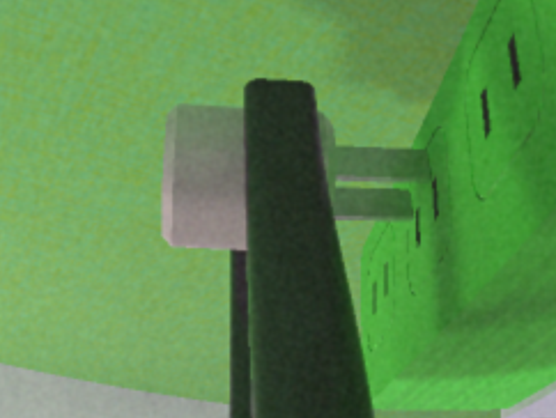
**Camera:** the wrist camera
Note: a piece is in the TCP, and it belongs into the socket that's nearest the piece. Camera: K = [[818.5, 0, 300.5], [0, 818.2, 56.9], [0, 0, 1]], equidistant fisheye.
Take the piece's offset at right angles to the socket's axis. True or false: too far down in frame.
False
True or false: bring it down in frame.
True
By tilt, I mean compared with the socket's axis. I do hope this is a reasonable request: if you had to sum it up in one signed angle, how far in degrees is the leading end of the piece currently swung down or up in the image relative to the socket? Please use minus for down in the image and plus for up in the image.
+2°
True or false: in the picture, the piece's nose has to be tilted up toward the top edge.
False
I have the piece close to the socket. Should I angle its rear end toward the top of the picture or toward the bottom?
Top
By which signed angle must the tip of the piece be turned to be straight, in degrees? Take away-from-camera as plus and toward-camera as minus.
-3°
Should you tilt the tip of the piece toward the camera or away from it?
toward
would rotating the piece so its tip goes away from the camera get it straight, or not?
no
